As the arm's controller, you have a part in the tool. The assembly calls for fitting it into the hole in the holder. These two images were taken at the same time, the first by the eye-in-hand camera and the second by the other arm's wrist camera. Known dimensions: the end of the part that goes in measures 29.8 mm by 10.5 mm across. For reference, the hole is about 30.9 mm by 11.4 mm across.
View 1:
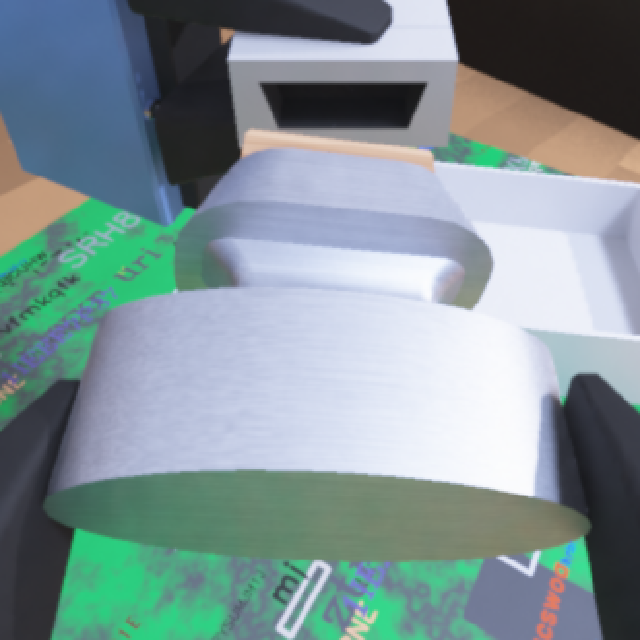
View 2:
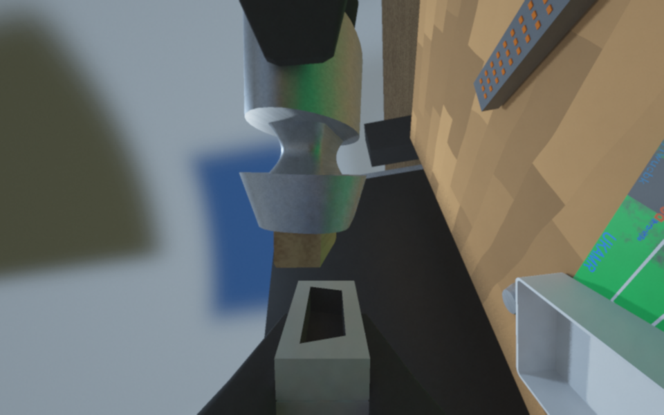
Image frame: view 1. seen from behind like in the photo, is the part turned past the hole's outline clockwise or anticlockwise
clockwise

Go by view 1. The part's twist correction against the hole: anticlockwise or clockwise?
The twist correction is anticlockwise.

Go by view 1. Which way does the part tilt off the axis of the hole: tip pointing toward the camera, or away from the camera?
Toward

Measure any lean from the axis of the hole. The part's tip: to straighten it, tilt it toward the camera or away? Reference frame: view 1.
Away, by 2°.

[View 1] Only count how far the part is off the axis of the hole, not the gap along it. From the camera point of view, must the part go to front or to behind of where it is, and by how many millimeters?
To behind, 3.7 mm

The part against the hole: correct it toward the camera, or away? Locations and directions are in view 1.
away
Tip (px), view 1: [336, 161]
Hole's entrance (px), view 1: [343, 106]
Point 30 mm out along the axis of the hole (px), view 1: [342, 231]
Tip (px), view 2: [311, 251]
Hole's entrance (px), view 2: [324, 309]
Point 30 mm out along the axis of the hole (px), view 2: [324, 211]
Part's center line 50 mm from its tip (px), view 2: [314, 65]
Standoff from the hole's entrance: 18.5 mm
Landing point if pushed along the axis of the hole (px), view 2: [312, 311]
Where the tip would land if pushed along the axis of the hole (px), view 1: [337, 90]
